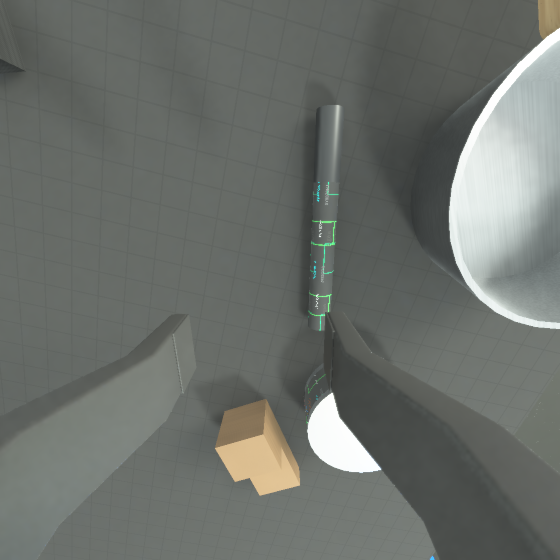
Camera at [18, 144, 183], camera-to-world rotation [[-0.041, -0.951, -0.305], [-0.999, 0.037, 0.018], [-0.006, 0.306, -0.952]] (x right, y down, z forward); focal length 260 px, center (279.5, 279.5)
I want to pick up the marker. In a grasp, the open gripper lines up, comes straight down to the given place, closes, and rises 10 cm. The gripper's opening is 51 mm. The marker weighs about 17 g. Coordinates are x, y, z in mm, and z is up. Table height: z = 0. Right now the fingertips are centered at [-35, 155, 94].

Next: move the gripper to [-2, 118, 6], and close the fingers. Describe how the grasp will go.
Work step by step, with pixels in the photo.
Open fingertips: [283, 226] and [359, 224]
Their height above the table: 6 mm
Way in: clear.
The fingers overlap it by 10 mm from their tips.
Width at the pads: 15 mm
Once gripped, the pads press on it head-on.
Weight: about 17 g
Center of mass: [323, 230], 3 mm horizontally from the middle of where it's gripped
The pads can hold that.
Answer: It's held firmly, and lifts cleanly.

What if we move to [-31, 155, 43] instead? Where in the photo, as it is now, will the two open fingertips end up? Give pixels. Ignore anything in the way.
[221, 287] and [310, 286]

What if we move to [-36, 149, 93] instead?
[208, 342] and [338, 340]
